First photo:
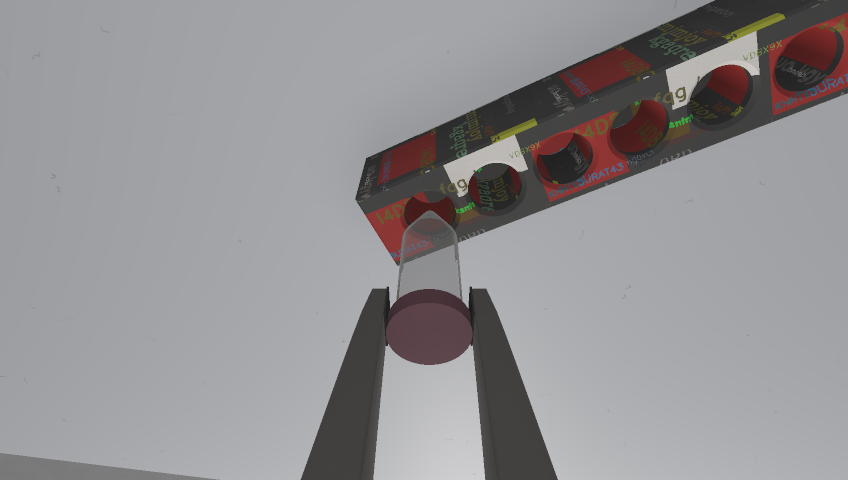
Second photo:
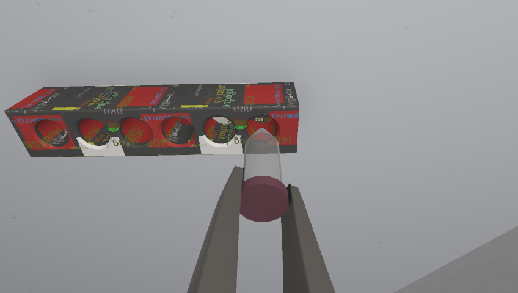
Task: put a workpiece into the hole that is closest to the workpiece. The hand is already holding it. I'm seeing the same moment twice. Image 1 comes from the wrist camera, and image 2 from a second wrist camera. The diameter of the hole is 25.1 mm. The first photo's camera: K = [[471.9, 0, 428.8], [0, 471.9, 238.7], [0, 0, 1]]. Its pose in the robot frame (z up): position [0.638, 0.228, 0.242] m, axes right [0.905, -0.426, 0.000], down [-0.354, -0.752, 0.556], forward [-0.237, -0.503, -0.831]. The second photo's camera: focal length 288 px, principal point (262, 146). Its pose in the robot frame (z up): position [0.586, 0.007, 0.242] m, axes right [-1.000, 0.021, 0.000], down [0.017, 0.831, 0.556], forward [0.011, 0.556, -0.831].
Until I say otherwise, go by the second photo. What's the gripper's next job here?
It's lined up and straight, so guide it straight in.
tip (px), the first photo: (429, 216)
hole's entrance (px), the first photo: (430, 215)
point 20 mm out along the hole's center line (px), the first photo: (430, 239)
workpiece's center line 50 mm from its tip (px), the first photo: (429, 282)
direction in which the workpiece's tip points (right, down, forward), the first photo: [0.00, -0.56, 0.83]
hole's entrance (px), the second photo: (261, 131)
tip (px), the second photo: (261, 131)
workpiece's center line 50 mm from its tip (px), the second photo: (262, 171)
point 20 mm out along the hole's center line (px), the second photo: (261, 145)
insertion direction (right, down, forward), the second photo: [0.00, -0.56, 0.83]
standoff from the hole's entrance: 0.2 mm
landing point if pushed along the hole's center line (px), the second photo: (261, 131)
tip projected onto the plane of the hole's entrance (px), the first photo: (429, 215)
